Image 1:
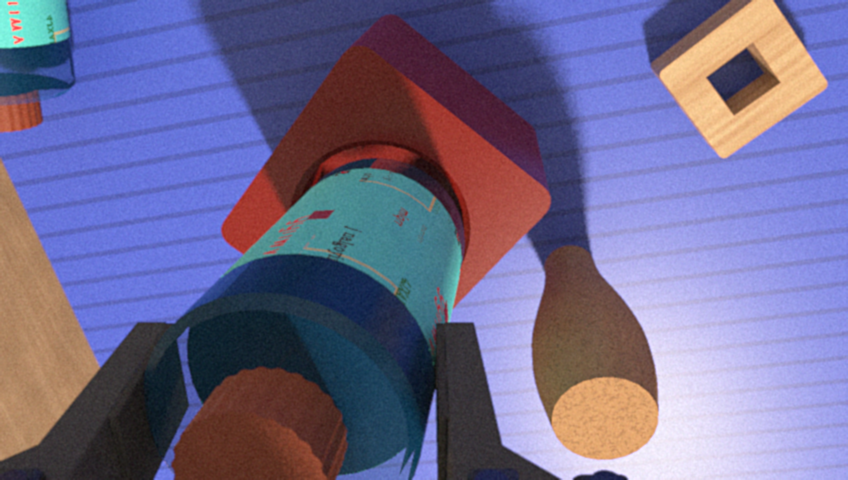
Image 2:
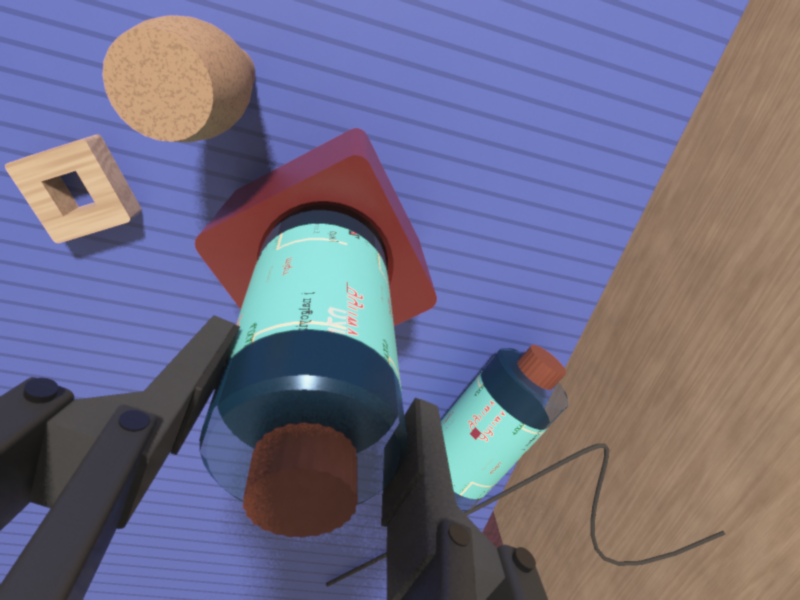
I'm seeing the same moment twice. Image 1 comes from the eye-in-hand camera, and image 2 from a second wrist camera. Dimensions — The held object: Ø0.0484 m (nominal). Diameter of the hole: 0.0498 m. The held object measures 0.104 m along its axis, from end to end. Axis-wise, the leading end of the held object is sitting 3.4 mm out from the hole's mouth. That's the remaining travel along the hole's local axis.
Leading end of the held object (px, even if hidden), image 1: x=382, y=237
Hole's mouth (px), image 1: x=379, y=228
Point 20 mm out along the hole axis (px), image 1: x=368, y=259
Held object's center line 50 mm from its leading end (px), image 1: x=339, y=315
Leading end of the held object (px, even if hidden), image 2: x=323, y=266
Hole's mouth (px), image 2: x=326, y=267
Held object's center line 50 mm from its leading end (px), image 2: x=316, y=346
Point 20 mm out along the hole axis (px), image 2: x=322, y=289
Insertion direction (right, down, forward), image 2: [-0.08, -0.46, 0.88]
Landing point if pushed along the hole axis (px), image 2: x=324, y=262
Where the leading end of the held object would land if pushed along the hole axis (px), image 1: x=383, y=232

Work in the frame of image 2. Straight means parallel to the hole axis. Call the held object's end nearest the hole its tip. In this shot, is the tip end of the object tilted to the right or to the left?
It's tilted to the left.

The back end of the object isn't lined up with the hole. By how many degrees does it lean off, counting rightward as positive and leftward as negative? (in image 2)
+2°

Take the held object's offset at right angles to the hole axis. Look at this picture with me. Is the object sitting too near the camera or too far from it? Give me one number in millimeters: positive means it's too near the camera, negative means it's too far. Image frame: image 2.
+2 mm

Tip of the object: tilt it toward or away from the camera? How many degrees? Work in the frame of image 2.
Away, 5°
